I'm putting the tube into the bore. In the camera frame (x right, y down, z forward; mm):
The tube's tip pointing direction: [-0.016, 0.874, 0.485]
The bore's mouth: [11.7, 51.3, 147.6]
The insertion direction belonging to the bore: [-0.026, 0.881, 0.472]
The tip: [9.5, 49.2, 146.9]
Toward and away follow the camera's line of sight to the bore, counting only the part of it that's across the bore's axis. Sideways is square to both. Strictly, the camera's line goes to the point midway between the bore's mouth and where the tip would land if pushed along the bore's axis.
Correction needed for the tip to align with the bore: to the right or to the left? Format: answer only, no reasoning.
Right
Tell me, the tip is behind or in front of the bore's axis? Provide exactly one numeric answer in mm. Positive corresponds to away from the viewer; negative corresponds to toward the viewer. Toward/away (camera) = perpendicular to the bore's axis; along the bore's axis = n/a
0.1
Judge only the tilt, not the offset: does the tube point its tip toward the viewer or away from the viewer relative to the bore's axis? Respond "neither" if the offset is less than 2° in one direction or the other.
neither
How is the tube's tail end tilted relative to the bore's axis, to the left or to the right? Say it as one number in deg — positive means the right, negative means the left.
0
